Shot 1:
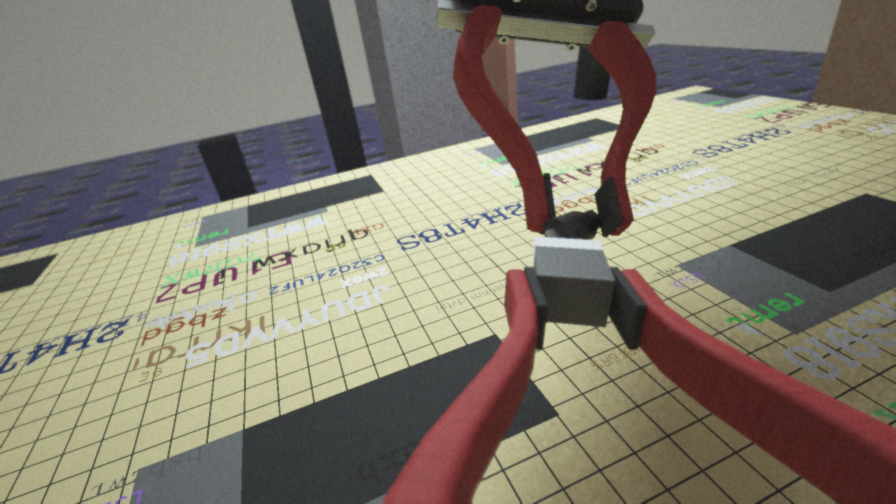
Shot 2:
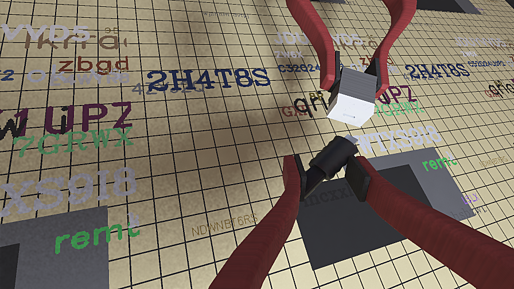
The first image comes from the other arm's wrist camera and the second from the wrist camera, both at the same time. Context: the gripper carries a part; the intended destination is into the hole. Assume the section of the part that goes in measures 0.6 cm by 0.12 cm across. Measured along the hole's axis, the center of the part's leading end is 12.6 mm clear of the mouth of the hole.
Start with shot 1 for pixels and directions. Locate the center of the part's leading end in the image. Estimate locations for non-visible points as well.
(552, 238)

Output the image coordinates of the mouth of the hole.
(564, 259)

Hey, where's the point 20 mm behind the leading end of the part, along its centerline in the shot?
(577, 226)

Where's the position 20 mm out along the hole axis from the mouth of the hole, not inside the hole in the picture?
(559, 233)

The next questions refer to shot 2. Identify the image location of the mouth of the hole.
(348, 115)

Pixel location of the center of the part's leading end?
(352, 137)

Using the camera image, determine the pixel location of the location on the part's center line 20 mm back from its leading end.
(325, 164)

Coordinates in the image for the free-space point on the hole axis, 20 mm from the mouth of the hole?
(343, 150)

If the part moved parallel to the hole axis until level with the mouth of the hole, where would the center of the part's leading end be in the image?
(355, 116)

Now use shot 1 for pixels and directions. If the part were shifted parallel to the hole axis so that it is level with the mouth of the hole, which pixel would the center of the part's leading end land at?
(554, 254)

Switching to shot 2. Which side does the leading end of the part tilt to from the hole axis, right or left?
right

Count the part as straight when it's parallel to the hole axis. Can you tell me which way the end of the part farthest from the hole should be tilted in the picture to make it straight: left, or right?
Right

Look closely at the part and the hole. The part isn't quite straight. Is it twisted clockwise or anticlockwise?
anticlockwise

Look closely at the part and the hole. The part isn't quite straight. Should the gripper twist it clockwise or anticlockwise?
clockwise

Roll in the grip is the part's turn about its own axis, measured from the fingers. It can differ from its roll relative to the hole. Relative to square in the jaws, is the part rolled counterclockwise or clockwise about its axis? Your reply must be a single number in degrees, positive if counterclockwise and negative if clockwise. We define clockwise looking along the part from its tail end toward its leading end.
25

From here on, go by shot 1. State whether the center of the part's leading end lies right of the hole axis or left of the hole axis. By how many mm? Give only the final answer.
2 mm left

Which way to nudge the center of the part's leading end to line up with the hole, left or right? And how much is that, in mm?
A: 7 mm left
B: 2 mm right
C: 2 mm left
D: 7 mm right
B

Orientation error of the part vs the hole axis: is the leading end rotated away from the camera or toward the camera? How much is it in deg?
16° toward

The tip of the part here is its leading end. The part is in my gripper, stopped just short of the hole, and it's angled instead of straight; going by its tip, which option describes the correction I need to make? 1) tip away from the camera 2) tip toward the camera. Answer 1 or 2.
1
